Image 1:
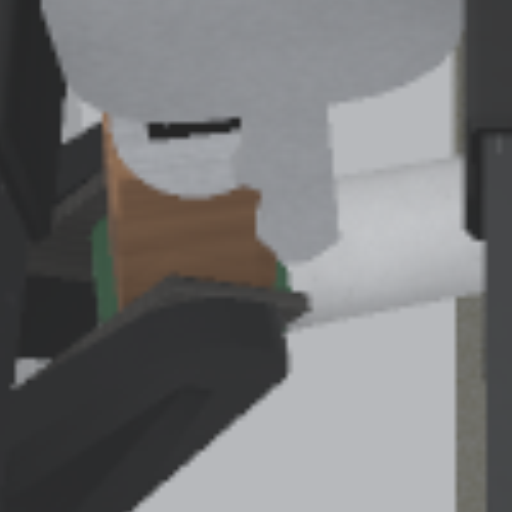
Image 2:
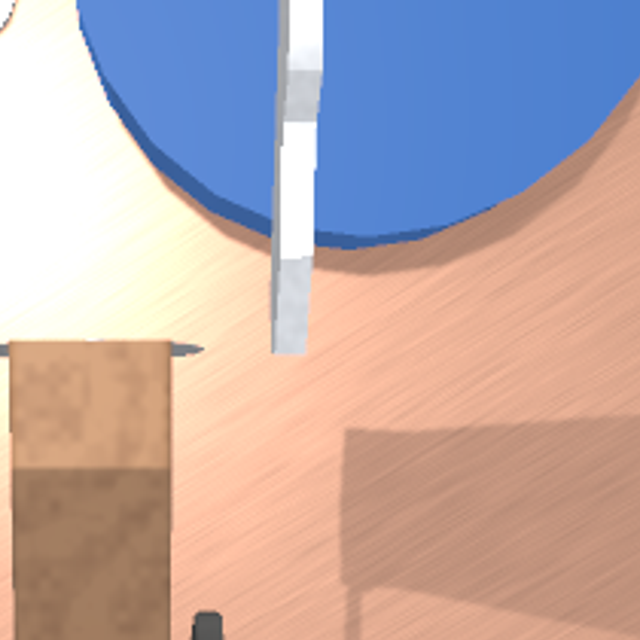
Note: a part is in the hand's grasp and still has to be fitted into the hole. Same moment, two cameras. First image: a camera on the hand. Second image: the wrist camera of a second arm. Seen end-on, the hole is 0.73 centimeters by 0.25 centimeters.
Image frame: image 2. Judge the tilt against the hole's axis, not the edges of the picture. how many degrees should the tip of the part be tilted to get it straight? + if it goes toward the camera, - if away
+7°
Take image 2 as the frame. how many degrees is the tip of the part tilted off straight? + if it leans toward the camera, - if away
-7°
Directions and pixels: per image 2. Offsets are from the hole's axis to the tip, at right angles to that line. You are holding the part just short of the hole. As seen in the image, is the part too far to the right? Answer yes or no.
Yes
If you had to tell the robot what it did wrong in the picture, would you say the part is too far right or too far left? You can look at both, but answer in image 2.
I'd say it's too far right.
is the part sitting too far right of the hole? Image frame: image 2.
yes
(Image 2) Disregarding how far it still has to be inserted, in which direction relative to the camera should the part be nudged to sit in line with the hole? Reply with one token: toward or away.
toward
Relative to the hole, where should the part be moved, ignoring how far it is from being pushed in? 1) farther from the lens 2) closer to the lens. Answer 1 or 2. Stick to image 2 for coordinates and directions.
2
